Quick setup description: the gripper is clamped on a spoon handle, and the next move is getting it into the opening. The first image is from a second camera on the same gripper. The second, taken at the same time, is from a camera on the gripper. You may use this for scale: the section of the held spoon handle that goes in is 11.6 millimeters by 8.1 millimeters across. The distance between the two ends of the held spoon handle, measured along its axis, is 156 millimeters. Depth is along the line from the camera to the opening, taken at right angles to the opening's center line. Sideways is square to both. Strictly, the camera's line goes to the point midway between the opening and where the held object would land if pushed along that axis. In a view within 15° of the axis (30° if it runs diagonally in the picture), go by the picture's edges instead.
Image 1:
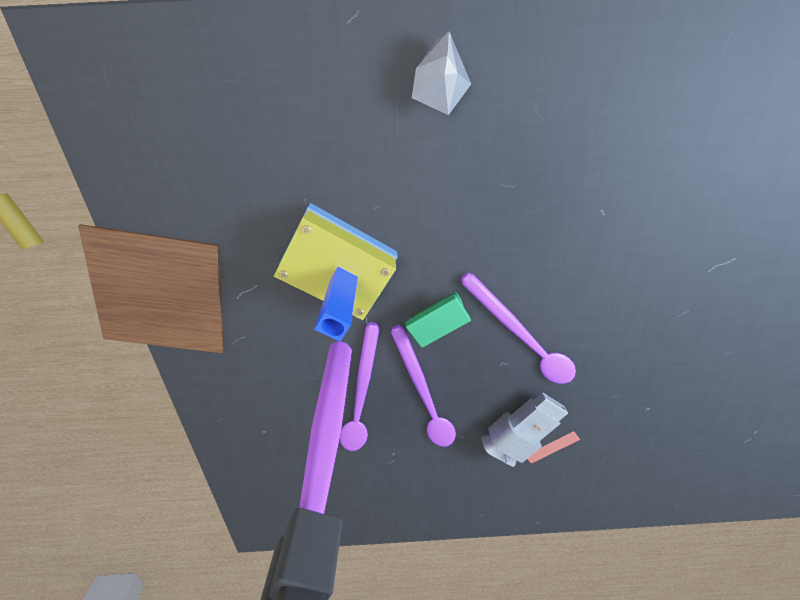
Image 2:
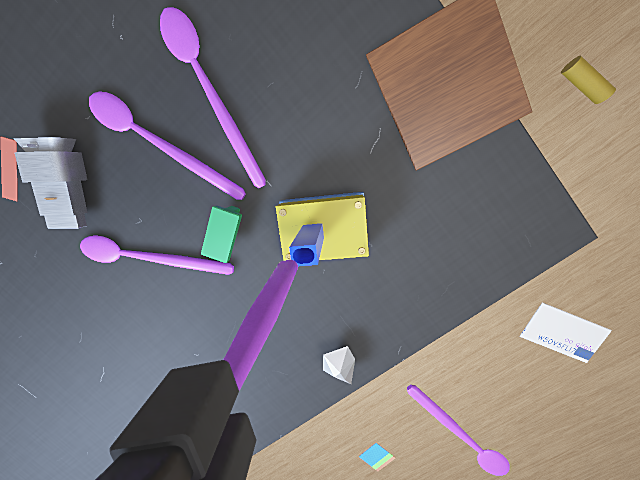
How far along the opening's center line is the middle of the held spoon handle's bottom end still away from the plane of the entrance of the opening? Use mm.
13.4 mm

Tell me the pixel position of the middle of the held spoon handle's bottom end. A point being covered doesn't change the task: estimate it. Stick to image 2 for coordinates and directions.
(288, 264)

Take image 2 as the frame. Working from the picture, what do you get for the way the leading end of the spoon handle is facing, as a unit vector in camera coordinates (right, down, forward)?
[0.07, -0.25, 0.96]

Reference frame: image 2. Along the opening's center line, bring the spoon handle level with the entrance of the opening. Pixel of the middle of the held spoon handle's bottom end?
(292, 257)

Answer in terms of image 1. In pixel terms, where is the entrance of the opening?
(332, 327)

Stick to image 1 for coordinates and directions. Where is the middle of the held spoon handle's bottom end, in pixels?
(341, 345)

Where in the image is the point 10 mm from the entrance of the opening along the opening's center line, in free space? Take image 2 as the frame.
(301, 261)

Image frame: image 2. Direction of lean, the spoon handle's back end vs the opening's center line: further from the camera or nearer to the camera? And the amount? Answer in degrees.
0.0 degrees

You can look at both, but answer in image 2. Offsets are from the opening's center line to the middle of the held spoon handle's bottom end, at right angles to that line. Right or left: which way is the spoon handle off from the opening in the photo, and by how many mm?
Left, 5.6 mm

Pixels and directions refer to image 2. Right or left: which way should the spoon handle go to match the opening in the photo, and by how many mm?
Right, 5.6 mm

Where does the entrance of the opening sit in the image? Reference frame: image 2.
(303, 255)

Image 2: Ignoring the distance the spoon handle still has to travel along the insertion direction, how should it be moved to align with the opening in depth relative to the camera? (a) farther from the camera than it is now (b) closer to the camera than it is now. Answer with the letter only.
b

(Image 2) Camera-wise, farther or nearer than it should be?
Farther

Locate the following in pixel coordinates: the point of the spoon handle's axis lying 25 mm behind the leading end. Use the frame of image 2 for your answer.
(279, 282)

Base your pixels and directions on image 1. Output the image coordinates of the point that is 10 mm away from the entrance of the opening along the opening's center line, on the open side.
(330, 337)

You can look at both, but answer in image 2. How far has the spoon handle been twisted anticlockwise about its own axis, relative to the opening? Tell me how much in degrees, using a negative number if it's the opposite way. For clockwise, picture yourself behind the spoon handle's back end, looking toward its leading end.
6.8

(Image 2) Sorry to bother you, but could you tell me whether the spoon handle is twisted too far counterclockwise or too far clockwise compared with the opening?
Counterclockwise

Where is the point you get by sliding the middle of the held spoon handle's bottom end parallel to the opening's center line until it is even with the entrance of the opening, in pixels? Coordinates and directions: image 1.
(343, 332)

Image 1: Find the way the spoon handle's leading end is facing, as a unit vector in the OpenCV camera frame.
[-0.03, -0.47, 0.88]
